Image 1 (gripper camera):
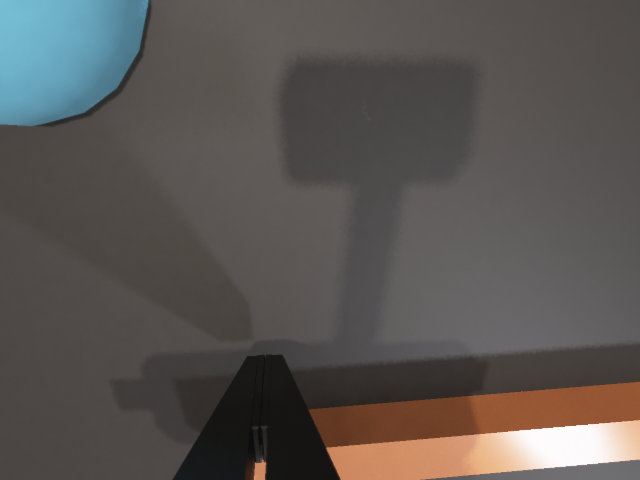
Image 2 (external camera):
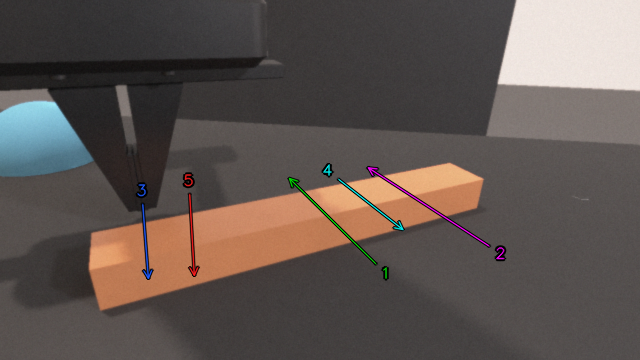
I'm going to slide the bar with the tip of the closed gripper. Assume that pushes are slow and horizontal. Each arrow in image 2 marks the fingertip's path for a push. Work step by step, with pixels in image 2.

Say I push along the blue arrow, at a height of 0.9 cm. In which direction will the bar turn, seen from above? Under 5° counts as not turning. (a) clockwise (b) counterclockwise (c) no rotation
Center of mass: (319, 218)
Path: (142, 204) to (148, 278)
Looking along the push, its line passes 6.8 cm right of the center of mass.
Pushing on the right turns it counterclockwise.
Answer: b
